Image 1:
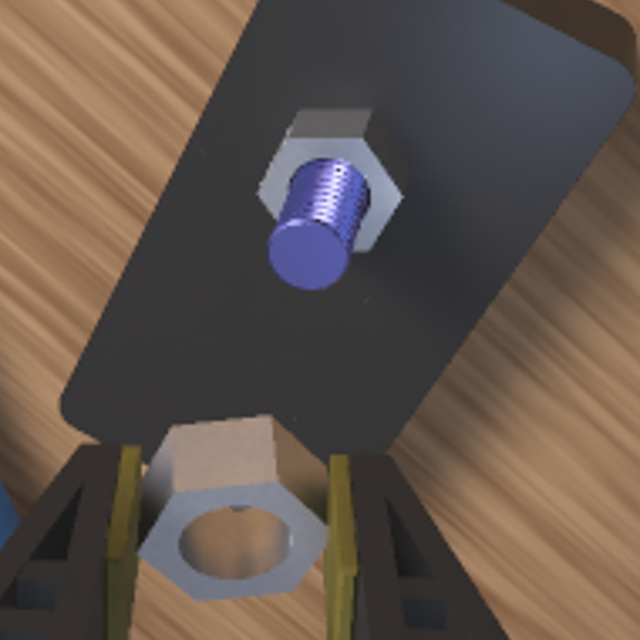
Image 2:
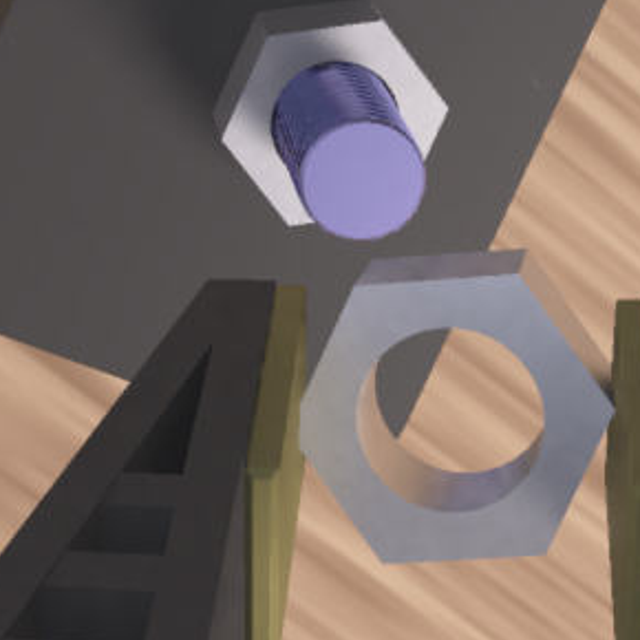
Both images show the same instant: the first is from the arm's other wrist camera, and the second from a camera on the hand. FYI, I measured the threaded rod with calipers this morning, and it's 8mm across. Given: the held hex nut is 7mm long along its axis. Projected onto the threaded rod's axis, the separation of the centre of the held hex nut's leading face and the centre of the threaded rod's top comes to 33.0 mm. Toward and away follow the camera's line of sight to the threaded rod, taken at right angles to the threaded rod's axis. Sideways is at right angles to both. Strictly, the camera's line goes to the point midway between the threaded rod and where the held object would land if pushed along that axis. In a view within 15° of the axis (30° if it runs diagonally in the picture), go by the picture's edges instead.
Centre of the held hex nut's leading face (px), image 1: (230, 475)
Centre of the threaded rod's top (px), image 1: (307, 256)
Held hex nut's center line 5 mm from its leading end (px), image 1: (234, 525)
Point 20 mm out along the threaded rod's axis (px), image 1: (264, 377)
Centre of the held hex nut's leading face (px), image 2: (463, 385)
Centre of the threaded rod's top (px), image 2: (363, 180)
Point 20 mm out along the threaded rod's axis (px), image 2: (418, 295)
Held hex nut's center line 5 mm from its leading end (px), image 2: (453, 410)
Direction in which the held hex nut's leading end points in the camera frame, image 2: [0.14, -0.10, 0.98]
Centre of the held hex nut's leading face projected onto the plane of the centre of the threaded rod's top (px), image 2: (362, 177)
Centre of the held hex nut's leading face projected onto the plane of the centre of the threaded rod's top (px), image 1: (307, 258)
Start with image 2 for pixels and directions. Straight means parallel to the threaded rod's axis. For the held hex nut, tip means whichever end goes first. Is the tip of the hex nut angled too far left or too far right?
Too far right
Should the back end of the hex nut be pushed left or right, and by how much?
Right, 10.4°
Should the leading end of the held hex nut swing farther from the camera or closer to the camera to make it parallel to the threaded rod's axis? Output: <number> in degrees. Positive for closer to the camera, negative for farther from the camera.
14.8
